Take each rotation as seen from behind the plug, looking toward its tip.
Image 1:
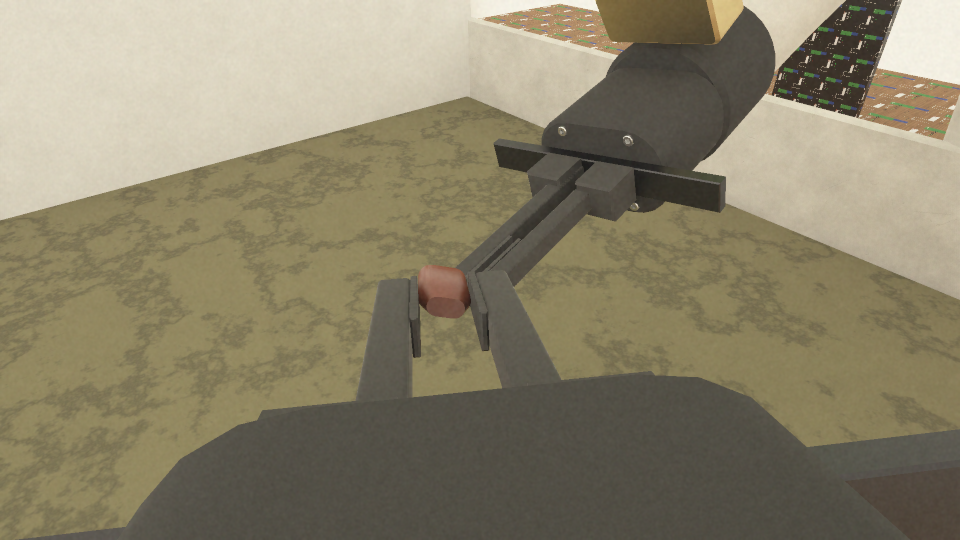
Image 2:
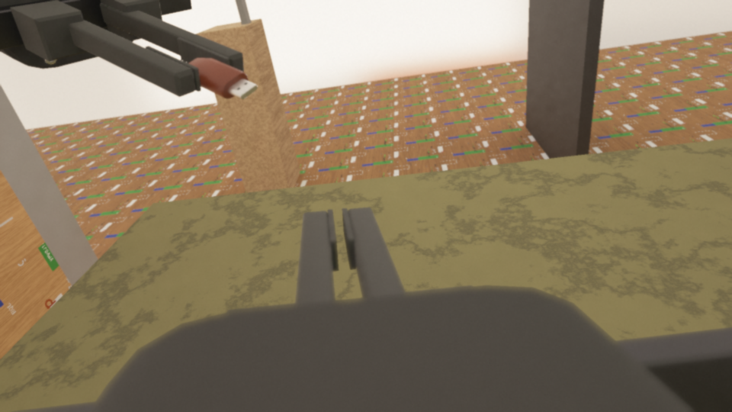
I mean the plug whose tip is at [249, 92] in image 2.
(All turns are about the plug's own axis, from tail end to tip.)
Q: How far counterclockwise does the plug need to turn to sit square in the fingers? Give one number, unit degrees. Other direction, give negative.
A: 14
